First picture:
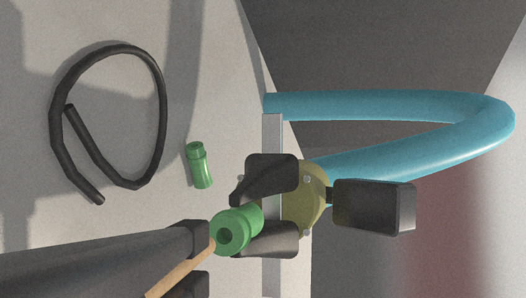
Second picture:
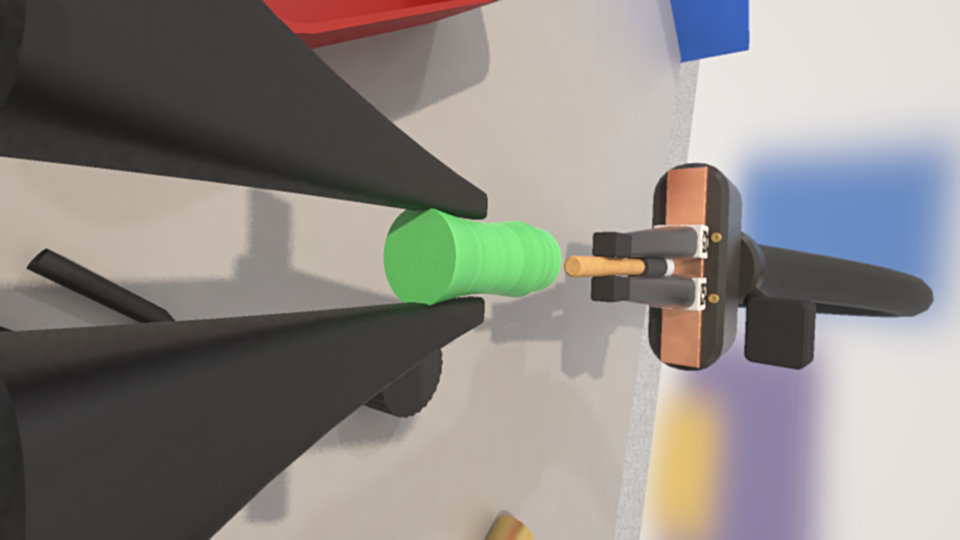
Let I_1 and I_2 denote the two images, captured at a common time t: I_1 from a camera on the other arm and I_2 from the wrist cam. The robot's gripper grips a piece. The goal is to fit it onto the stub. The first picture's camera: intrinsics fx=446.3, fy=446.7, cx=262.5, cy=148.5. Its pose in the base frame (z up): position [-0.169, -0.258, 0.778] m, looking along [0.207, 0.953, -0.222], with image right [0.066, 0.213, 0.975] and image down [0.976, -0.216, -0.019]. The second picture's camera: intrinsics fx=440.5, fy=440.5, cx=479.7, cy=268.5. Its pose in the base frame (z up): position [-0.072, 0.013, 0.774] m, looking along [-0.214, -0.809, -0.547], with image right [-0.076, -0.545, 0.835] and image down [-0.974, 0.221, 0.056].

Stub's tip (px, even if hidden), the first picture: x=206, y=244
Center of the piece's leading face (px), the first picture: x=224, y=236
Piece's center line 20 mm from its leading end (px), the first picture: x=234, y=227
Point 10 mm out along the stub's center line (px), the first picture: x=214, y=239
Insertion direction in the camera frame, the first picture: [-0.16, 0.00, -0.99]
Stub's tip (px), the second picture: x=572, y=266
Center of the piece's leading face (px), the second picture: x=532, y=259
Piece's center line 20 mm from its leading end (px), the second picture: x=490, y=258
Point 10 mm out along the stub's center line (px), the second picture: x=558, y=266
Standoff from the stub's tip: 25.3 mm
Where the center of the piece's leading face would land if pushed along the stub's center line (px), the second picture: x=573, y=260
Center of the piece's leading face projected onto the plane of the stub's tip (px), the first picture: x=207, y=249
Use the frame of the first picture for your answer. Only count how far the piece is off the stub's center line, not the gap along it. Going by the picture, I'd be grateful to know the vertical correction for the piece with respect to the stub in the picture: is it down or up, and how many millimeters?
Up, 1.8 mm
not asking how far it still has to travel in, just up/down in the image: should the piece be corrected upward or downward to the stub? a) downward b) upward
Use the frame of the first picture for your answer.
b
